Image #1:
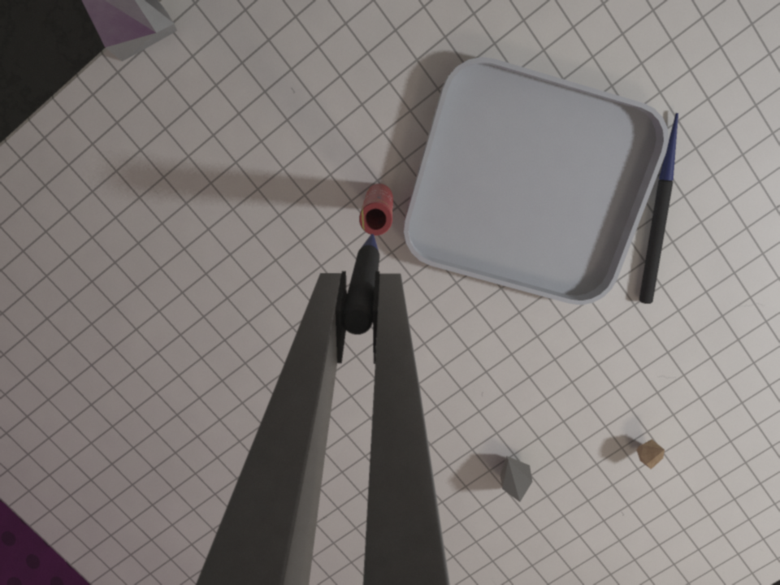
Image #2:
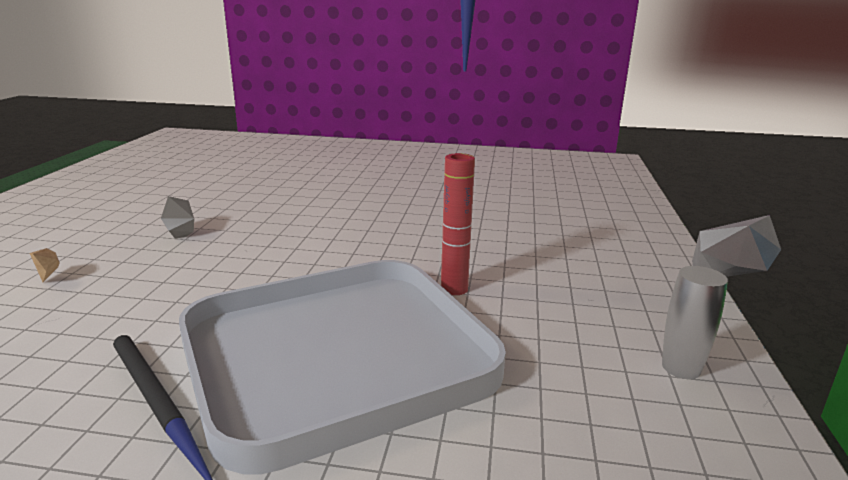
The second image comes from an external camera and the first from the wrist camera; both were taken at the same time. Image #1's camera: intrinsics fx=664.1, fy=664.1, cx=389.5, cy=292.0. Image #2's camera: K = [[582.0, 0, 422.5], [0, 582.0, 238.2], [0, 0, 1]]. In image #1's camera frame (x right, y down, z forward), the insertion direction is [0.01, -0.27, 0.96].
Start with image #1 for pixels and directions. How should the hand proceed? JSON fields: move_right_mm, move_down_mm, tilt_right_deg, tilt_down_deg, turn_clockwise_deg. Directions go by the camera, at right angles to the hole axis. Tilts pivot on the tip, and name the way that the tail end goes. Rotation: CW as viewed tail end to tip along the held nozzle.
{"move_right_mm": 0.2, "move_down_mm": 0.5, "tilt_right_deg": 0, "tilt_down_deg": 0, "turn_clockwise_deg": 0}
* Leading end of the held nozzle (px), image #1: (372,235)
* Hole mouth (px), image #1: (375,219)
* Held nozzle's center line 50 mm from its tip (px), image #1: (366,265)
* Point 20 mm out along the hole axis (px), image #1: (374,227)
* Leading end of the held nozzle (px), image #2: (464,71)
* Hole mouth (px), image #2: (460,156)
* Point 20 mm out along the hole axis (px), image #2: (461,117)
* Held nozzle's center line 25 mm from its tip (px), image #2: (467,15)
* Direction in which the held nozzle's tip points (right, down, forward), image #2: [-0.02, 0.92, 0.40]
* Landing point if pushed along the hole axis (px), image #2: (461,157)
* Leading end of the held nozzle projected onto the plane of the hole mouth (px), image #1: (375,218)
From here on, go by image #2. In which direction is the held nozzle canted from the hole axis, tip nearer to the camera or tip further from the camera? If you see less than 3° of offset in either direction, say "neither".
neither
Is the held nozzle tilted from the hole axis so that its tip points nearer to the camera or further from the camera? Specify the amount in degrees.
0°
